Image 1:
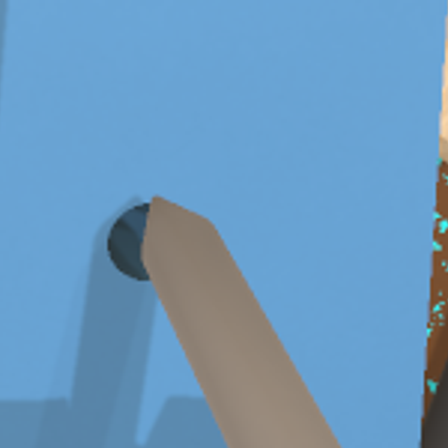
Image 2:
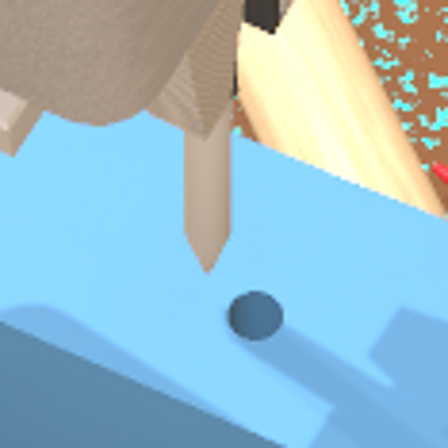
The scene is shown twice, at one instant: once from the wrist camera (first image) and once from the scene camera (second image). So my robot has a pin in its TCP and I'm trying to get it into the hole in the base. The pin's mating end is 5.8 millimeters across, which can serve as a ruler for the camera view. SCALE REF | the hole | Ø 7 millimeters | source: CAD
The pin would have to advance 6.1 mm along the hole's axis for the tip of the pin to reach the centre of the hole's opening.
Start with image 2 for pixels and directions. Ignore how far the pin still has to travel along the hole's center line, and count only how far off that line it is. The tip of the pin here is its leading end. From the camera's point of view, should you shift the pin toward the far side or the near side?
The near side
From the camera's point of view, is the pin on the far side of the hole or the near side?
The far side
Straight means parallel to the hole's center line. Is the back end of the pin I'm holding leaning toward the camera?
No.
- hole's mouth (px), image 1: (150, 242)
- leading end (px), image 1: (156, 201)
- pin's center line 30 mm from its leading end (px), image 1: (257, 397)
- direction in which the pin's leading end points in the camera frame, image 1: [-0.13, -0.49, 0.86]
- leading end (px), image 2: (207, 271)
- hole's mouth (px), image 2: (255, 315)
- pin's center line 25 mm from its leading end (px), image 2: (207, 148)
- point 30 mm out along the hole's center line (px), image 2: (251, 187)
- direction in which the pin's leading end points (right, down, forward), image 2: [0.03, 0.70, 0.71]
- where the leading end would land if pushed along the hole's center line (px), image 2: (208, 296)
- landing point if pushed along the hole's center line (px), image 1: (147, 168)
